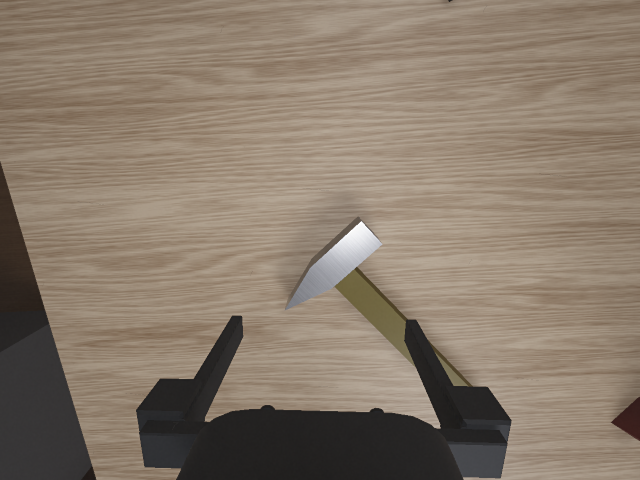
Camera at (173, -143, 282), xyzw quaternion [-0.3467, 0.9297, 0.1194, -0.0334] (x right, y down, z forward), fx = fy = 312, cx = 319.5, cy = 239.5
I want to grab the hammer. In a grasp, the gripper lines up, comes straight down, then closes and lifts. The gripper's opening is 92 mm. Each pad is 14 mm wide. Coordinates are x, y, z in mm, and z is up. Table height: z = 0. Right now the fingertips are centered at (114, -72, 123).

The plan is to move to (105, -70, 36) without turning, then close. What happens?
The fingers miss it, and close on air.

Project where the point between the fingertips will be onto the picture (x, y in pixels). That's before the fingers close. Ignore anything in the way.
(331, 282)
